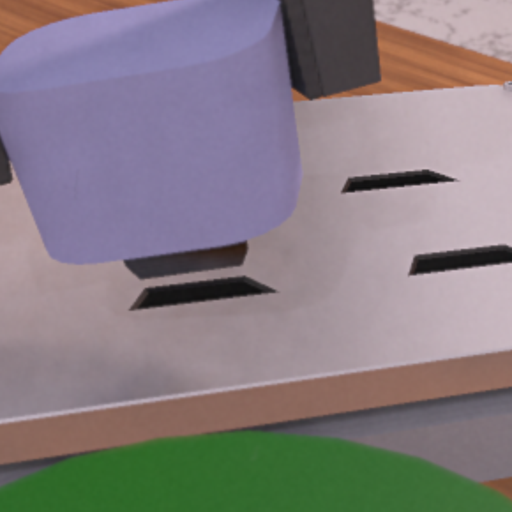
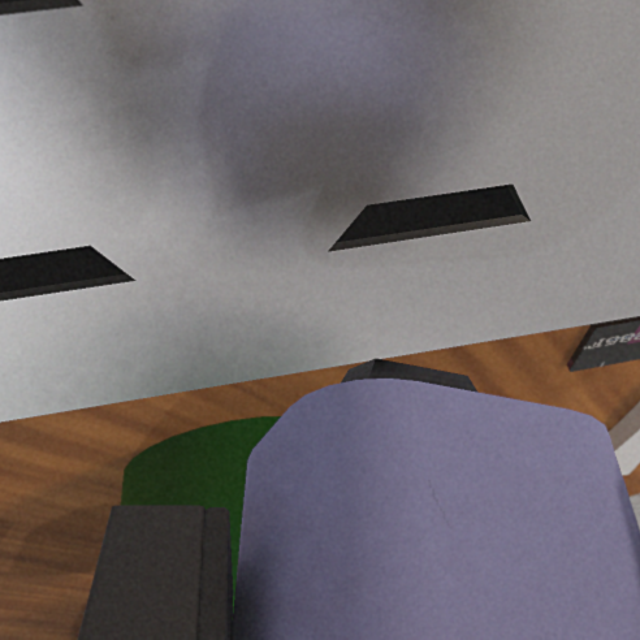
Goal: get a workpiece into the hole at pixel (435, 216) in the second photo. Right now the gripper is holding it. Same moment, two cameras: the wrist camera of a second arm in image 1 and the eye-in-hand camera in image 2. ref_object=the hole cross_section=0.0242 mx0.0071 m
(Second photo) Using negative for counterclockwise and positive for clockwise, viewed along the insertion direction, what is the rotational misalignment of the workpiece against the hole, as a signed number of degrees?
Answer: +20°
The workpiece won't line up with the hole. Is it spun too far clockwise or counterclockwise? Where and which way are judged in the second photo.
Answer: It's spun 20° too far clockwise.
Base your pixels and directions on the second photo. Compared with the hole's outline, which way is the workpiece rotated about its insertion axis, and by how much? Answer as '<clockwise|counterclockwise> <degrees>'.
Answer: clockwise 20
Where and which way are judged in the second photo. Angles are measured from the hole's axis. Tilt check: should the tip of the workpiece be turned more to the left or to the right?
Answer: left
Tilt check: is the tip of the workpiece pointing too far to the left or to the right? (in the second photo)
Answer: right
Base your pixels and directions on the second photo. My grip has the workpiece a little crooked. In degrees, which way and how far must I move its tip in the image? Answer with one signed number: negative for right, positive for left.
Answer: 10°
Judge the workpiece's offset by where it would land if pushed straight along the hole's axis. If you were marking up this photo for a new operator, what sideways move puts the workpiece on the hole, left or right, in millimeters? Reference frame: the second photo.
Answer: Right, 8.5 mm
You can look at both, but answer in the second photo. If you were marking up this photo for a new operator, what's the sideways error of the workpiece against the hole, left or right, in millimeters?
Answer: Left, 8.5 mm
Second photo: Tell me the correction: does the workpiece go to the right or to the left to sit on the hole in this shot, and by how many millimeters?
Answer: To the right, 8.5 millimeters
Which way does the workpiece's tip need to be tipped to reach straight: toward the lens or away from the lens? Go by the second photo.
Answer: Toward the lens, by 4°.
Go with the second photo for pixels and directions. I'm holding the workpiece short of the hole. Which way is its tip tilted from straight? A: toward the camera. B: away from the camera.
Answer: B
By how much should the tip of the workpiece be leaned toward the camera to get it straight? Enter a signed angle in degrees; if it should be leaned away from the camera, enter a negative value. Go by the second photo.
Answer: 4°
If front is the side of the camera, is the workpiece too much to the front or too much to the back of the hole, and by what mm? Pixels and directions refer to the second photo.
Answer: Too much to the back, 14.6 mm.
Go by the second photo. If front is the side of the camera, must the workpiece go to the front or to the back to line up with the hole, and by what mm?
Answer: To the front, 14.6 mm.
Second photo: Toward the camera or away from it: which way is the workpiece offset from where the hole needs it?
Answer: Away
